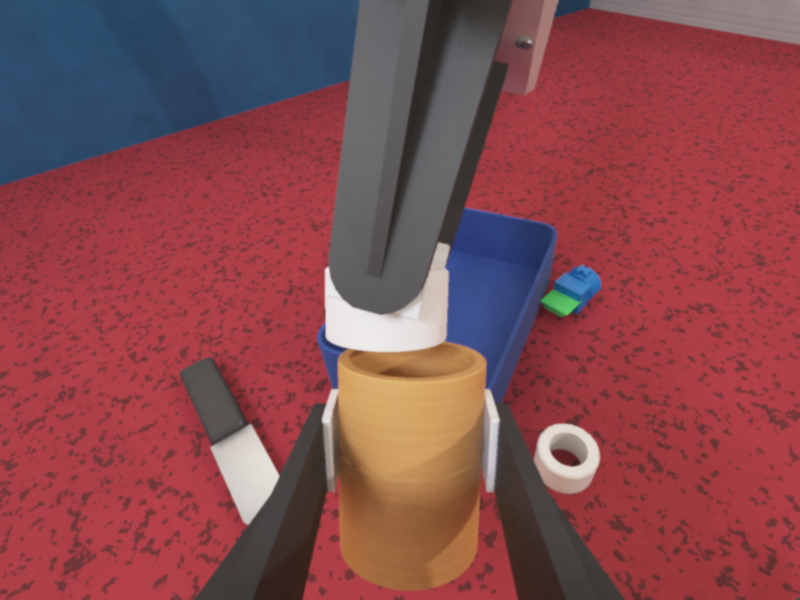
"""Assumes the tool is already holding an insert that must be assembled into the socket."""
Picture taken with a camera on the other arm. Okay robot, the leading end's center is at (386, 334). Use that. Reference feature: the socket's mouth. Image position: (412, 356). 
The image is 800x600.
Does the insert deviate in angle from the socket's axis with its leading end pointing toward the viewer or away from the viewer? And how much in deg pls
away, 0.2°
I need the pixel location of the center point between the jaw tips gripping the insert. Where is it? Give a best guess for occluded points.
(389, 296)
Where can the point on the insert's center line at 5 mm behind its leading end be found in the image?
(386, 316)
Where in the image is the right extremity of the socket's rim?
(474, 357)
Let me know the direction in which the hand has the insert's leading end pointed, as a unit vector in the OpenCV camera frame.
[-0.02, 0.98, 0.18]
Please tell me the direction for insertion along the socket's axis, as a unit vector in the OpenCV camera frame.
[-0.02, 0.98, 0.18]
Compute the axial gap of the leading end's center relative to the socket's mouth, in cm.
0.60 cm
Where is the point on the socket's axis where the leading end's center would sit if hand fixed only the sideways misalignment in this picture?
(412, 335)
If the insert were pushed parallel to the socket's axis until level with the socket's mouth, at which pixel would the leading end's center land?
(386, 356)
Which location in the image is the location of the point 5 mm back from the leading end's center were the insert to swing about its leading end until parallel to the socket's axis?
(386, 316)
